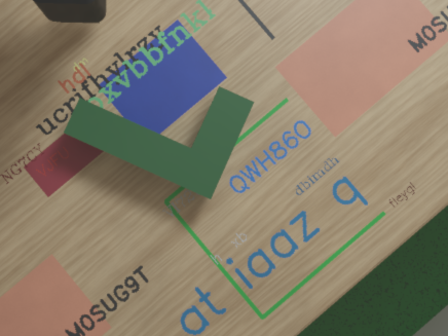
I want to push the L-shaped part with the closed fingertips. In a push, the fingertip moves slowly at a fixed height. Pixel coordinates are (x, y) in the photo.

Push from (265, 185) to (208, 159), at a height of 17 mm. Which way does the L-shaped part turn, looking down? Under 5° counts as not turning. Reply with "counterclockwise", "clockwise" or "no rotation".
no rotation
